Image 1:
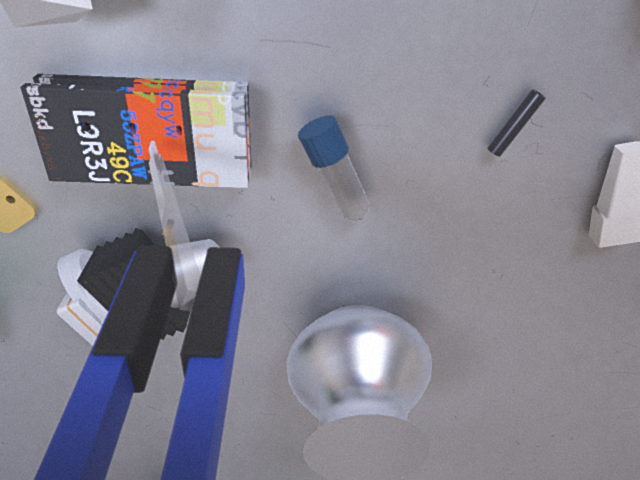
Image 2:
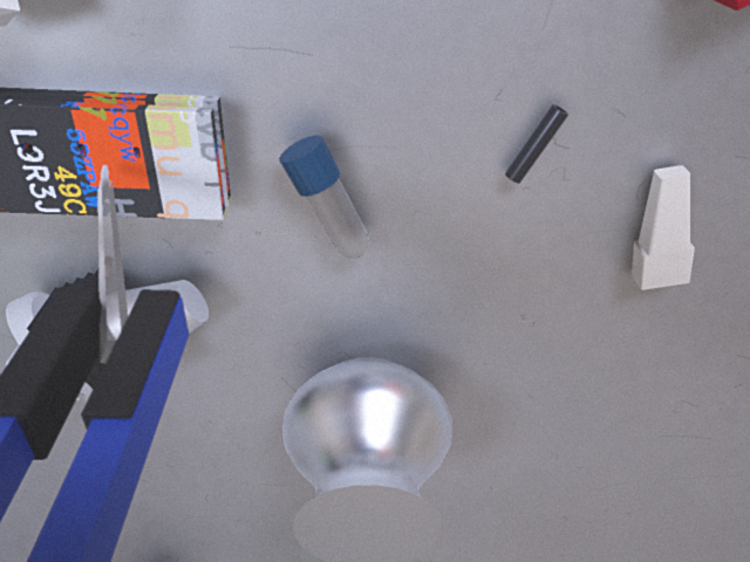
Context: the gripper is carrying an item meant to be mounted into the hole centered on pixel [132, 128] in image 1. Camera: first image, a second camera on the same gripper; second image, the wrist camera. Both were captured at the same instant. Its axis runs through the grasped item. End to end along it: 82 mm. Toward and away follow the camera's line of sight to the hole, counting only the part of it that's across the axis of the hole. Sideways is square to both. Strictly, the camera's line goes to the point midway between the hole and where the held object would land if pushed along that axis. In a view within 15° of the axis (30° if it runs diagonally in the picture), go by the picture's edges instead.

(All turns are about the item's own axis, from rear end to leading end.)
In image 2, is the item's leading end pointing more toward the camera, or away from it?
away
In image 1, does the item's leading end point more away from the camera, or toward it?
away
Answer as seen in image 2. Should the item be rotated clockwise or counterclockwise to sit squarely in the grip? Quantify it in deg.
counterclockwise, 24.3°
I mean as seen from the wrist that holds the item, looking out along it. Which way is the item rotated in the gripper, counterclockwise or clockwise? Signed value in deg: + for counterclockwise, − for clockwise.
-24.3
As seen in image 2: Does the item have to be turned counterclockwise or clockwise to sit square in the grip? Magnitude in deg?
counterclockwise, 24.3°
